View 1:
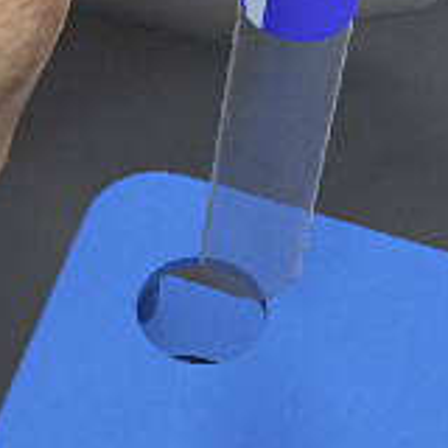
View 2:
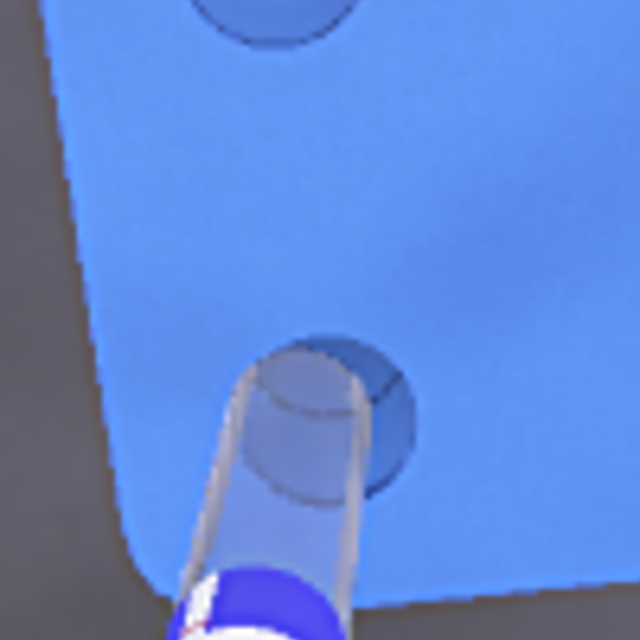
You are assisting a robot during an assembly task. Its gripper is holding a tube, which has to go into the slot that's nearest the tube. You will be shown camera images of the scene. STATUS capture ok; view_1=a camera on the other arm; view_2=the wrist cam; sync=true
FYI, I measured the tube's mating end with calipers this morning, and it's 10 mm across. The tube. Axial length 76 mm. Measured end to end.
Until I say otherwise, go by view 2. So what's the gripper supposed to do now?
Tilt the tube's back end 3° to the right, pivoting on its leading end. Shift the tube 2 mm to the right and 4 mm away from the viewer. Then guide it straight in.
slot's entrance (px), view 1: x=201, y=309
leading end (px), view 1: x=249, y=264
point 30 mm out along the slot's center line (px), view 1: x=227, y=125
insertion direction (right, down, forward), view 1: [0.04, 0.56, 0.83]
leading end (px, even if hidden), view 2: x=300, y=414
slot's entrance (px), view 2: x=326, y=423
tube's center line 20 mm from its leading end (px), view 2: x=279, y=528
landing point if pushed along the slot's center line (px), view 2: x=301, y=375
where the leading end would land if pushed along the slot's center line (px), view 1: x=242, y=309
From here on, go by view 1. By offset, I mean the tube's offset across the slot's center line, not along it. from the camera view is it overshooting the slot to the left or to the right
to the right
